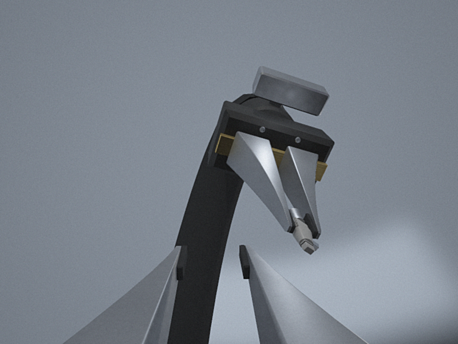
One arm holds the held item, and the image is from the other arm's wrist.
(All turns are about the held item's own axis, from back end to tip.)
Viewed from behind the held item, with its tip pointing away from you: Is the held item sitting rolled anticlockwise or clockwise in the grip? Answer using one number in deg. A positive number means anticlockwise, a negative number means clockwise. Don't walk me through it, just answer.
20.2
